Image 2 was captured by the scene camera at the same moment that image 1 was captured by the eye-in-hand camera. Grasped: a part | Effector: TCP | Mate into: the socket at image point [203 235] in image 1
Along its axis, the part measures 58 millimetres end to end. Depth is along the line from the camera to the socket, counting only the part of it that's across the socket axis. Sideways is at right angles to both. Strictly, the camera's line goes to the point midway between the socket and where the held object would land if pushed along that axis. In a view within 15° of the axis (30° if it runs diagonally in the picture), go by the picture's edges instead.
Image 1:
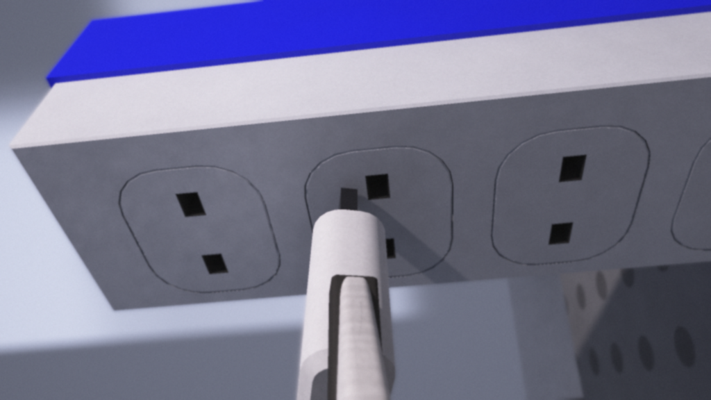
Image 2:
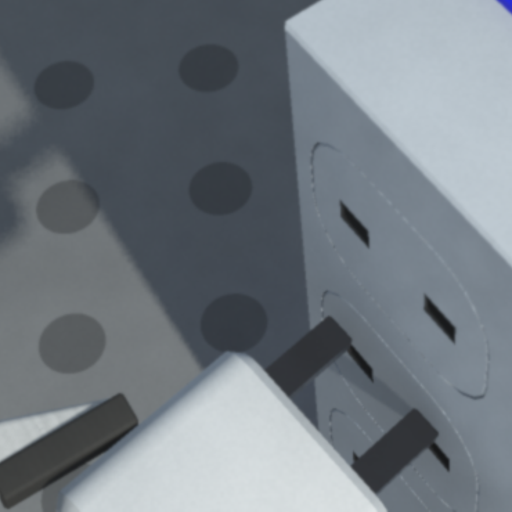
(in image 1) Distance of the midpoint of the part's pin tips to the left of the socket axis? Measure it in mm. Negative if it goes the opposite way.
-35.4
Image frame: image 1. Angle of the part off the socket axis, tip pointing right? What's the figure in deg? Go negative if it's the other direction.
2
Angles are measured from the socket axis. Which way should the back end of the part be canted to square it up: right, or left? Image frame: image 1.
It should be canted right.
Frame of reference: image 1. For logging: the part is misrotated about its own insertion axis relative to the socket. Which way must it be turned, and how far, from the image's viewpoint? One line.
counterclockwise 13 degrees
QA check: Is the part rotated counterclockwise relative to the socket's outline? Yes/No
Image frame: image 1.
No
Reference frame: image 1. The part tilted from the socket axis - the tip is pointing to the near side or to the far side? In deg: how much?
6° to the far side
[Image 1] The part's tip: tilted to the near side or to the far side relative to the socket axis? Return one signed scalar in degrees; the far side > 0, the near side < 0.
6
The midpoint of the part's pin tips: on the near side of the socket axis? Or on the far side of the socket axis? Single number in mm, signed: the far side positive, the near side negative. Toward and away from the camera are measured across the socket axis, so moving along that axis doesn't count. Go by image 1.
-9.1
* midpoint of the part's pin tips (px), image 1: (343, 232)
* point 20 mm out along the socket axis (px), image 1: (187, 295)
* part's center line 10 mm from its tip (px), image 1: (342, 258)
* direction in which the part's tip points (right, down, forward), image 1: [0.00, -0.57, 0.82]
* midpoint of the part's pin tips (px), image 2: (383, 376)
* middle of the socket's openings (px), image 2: (396, 270)
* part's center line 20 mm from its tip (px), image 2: (299, 450)
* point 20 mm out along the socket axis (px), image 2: (295, 338)
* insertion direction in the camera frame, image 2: [0.81, -0.47, 0.36]
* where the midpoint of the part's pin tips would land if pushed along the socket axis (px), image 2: (390, 370)
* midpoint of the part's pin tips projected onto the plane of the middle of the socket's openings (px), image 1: (343, 228)
